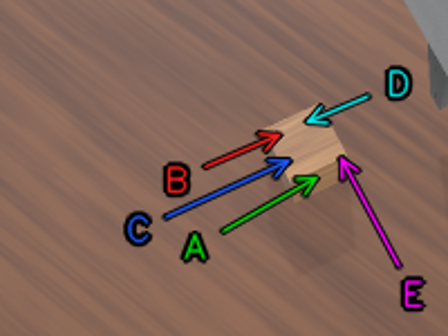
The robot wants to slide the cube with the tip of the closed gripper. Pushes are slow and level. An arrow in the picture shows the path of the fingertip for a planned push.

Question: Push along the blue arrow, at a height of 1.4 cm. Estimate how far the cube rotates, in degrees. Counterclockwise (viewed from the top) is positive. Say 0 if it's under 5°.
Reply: 0
